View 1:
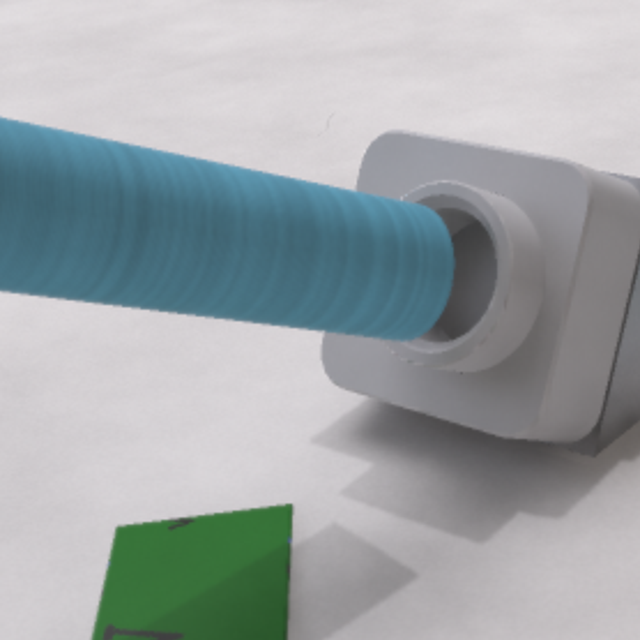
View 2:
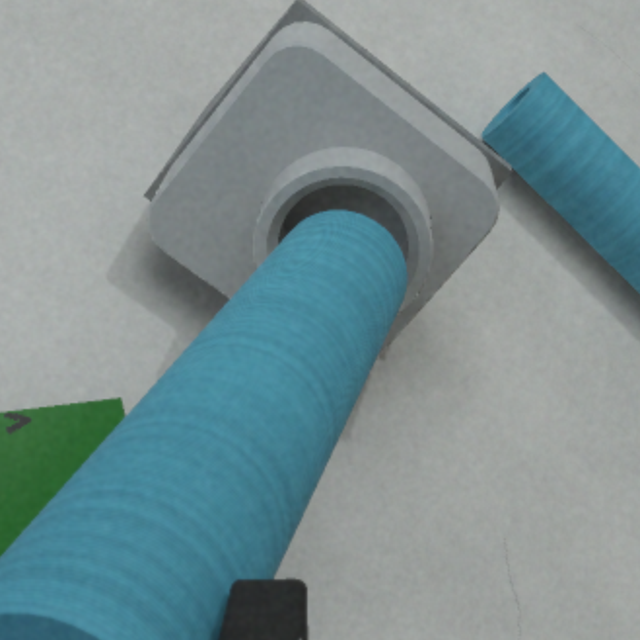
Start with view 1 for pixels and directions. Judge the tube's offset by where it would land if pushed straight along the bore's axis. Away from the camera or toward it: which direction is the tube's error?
Toward the camera.

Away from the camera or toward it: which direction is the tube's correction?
Away from the camera.

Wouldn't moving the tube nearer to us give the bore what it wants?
No

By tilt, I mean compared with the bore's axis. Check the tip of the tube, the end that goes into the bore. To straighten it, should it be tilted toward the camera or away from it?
Away from it

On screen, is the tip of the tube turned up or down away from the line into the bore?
up

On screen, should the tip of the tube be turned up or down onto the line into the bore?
down

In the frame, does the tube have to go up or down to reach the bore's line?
It has to go up in the frame.
